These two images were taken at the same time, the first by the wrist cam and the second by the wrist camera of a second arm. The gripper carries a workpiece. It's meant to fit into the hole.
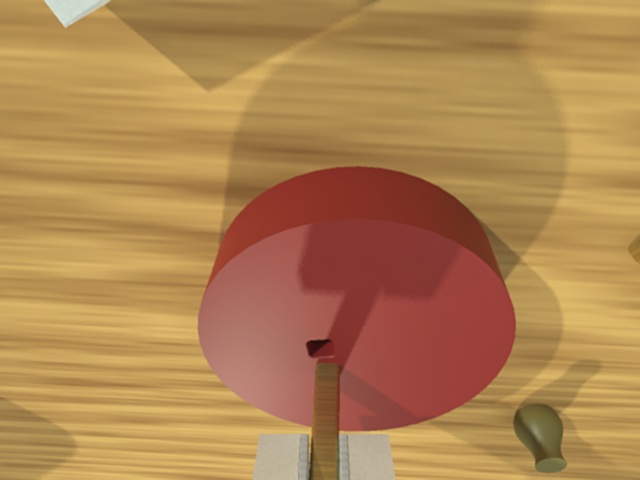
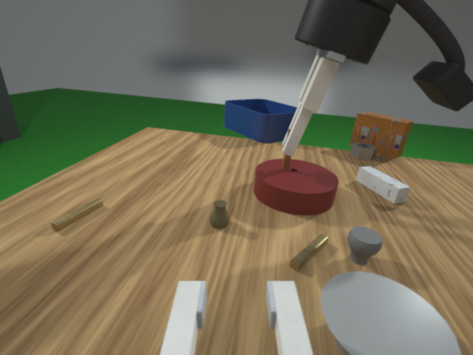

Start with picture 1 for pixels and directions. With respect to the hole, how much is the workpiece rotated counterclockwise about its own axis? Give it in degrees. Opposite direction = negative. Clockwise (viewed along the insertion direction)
-8

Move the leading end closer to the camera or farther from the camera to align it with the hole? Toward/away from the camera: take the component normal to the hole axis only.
closer

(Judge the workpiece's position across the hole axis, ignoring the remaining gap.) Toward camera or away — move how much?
11 mm toward the camera.

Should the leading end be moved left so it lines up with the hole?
yes

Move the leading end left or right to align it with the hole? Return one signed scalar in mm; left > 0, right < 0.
+3

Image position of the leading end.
(327, 371)

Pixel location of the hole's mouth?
(320, 349)

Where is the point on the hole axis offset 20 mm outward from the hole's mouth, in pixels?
(318, 402)

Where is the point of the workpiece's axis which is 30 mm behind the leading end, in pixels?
(324, 456)

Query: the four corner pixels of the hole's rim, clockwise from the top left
(305, 341), (332, 339), (335, 356), (310, 358)

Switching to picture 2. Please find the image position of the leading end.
(285, 169)

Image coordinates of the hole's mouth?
(294, 170)

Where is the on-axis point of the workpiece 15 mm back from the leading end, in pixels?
(287, 158)

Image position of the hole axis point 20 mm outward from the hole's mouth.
(296, 155)

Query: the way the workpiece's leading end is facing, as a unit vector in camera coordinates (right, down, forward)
[-0.06, 0.90, 0.43]

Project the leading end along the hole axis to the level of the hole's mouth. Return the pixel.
(285, 169)

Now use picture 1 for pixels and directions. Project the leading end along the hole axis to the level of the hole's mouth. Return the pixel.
(327, 370)

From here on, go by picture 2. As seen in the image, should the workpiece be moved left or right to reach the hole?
Right

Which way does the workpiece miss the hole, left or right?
left
